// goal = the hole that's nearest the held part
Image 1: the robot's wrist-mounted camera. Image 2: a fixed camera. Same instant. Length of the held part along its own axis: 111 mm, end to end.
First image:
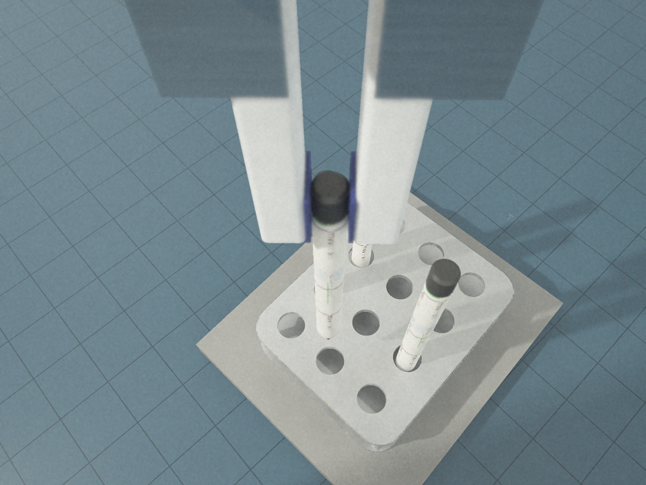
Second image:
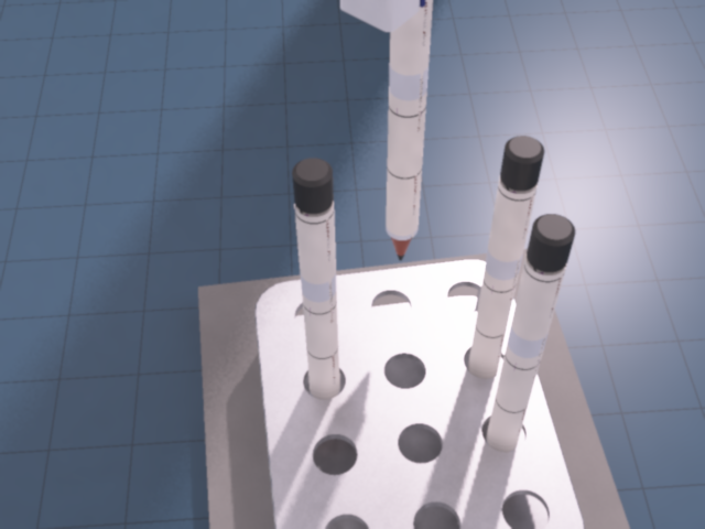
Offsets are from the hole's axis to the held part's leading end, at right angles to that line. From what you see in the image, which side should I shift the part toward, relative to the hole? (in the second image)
The left
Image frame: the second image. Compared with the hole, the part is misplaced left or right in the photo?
Right
